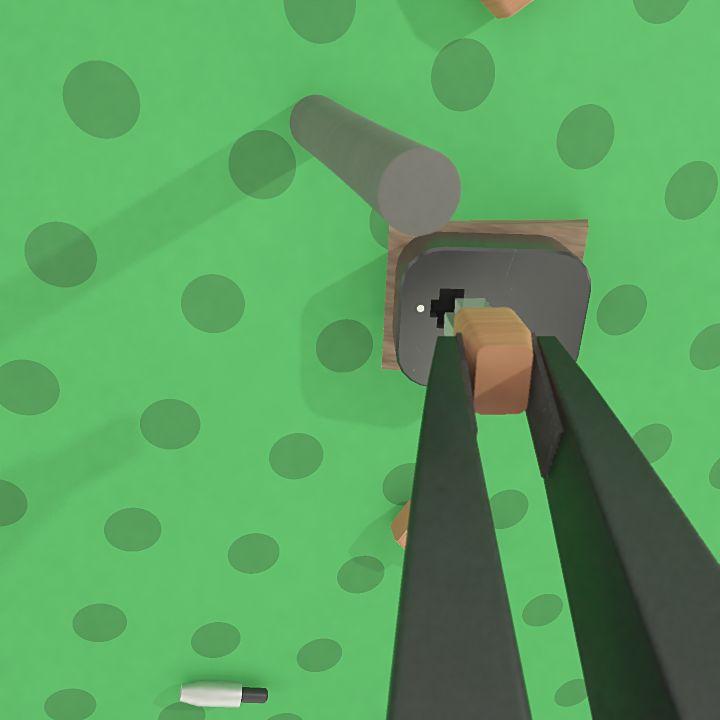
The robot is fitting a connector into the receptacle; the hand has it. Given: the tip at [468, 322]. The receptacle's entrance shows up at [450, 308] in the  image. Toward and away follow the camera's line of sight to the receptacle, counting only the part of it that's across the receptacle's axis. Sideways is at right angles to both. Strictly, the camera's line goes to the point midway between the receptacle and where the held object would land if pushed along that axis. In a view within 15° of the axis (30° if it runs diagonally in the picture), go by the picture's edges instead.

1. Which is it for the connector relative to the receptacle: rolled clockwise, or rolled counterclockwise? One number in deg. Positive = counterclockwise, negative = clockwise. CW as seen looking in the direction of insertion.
2
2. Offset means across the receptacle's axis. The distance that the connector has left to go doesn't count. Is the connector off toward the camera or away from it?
toward
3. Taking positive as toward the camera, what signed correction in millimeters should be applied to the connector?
-9.5 mm
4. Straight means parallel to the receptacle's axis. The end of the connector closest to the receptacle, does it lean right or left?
It leans left.
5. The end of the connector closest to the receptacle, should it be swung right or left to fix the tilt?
It should be swung right.
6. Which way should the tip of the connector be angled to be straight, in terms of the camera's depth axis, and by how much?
Toward the camera, 2°
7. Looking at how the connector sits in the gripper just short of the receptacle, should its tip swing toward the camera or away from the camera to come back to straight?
Its tip should swing 2° toward the camera.
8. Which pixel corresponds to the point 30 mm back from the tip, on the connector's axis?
[499, 375]
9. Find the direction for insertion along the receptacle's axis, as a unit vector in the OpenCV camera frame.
[-0.01, -0.42, 0.91]
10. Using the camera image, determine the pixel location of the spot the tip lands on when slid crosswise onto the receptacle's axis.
[471, 361]
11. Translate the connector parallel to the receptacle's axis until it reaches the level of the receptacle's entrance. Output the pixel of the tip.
[447, 275]
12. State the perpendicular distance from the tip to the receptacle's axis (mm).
9.8 mm
